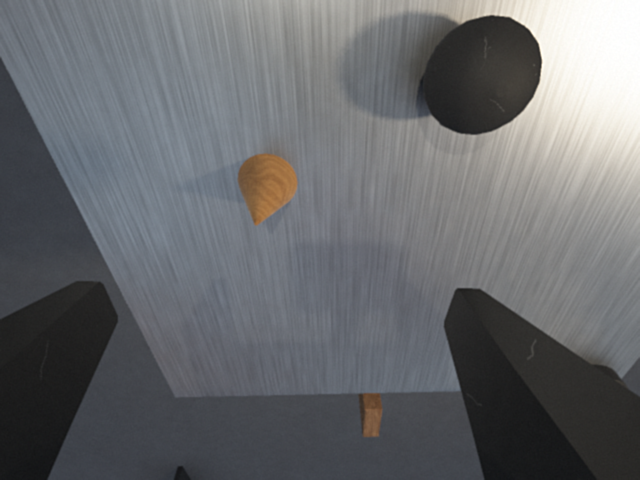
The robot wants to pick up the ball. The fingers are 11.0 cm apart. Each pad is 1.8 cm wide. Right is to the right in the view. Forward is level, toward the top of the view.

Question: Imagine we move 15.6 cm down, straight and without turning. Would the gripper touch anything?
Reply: Yes.

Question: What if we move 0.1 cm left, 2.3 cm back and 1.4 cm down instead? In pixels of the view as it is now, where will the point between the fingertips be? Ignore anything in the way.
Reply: (285, 318)

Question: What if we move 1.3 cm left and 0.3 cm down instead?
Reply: (243, 296)

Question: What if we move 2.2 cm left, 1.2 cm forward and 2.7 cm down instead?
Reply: (226, 227)

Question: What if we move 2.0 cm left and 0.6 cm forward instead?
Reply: (217, 290)
